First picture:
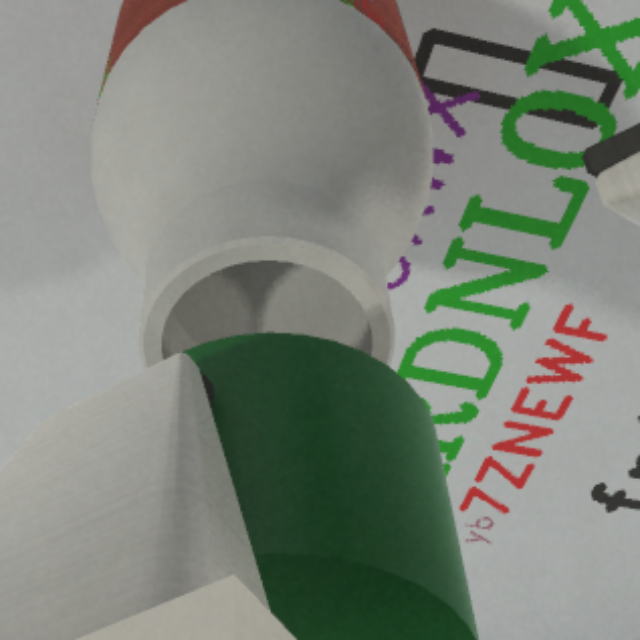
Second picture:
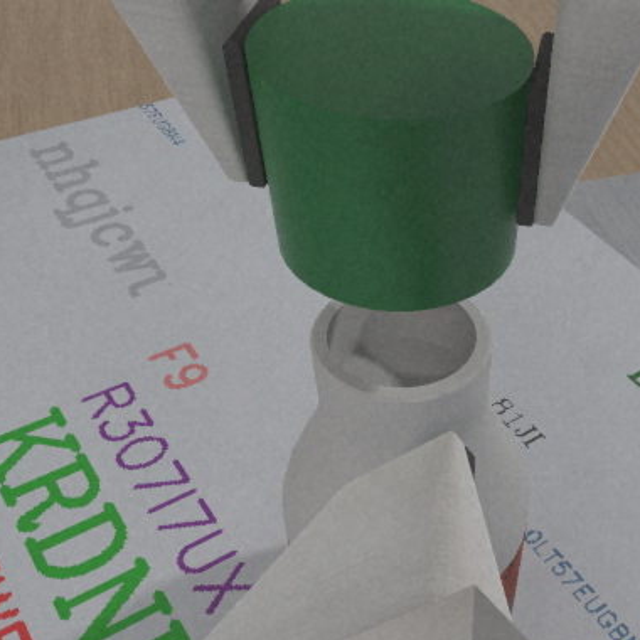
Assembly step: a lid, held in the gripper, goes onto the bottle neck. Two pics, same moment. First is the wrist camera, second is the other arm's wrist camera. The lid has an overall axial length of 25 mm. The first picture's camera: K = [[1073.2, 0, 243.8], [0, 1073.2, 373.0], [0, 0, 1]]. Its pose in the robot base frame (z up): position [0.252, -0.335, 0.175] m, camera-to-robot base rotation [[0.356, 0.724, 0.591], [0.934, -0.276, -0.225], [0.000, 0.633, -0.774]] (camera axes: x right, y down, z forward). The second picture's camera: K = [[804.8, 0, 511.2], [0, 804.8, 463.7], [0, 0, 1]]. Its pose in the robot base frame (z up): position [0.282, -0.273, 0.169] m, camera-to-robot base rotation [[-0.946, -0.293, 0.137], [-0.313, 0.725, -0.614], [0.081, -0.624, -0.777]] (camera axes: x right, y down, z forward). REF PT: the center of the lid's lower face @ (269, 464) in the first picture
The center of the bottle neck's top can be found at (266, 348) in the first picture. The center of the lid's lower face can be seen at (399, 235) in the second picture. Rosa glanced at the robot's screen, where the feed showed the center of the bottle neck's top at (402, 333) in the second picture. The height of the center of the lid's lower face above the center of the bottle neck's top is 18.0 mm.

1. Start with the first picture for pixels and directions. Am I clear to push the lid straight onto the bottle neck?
Yes. It's lined up and straight, so guide it straight on.
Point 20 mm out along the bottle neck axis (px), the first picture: (270, 479)
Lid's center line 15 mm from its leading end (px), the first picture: (273, 587)
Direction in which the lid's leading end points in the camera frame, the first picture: [0.00, -0.63, 0.77]
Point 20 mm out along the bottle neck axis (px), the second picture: (398, 222)
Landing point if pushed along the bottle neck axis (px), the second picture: (402, 333)
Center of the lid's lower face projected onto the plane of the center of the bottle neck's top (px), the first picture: (266, 348)
